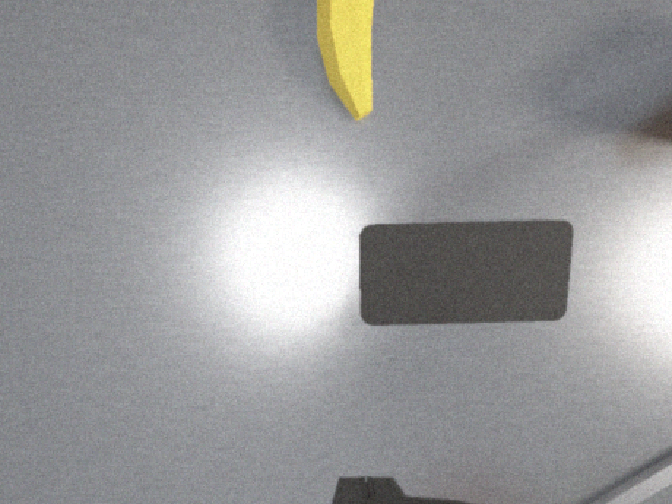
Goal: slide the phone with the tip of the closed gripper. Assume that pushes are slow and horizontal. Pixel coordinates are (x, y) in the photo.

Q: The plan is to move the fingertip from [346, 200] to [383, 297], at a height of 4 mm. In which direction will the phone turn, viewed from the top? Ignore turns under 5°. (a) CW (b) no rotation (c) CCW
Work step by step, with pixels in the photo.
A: In the photo, it goes mostly down.
The center of mass is at [463, 273].
The push's line passes left of the center of mass.
Pushing down, left of the center of mass, turns it counterclockwise.
Answer: c
